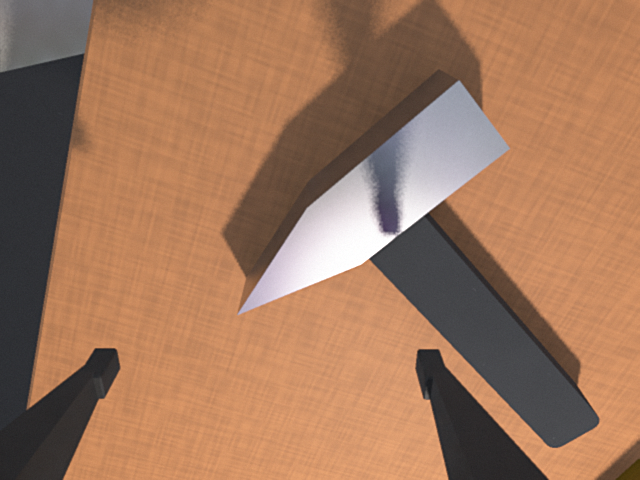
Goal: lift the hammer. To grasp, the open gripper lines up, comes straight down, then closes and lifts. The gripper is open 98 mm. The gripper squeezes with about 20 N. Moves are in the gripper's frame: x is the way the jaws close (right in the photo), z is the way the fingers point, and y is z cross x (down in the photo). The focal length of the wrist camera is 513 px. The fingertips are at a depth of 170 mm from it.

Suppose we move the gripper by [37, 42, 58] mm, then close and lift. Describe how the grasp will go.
A finger hits the hammer on the way in.

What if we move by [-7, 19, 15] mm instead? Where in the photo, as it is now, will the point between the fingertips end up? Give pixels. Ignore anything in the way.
[254, 373]

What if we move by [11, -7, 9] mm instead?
[300, 326]

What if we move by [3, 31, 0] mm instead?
[279, 430]

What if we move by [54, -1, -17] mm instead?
[440, 393]

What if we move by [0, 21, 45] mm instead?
[278, 333]

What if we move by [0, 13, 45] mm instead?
[278, 315]

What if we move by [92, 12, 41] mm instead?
[499, 320]

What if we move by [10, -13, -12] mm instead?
[295, 351]
